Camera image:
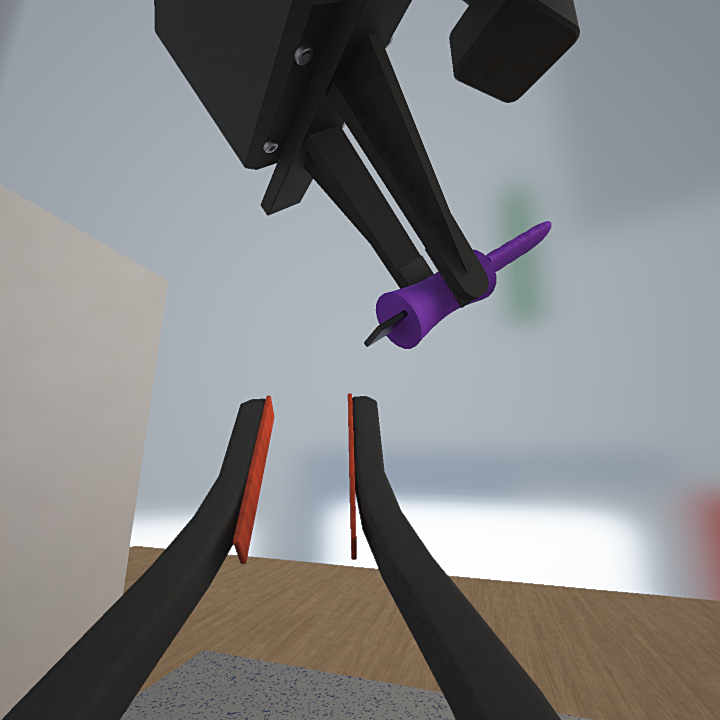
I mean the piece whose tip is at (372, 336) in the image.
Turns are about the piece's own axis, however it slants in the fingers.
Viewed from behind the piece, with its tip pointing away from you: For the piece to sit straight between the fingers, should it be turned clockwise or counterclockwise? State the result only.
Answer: Counterclockwise

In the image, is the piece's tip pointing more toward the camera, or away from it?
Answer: Toward

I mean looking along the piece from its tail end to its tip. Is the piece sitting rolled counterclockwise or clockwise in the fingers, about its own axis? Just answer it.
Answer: Clockwise
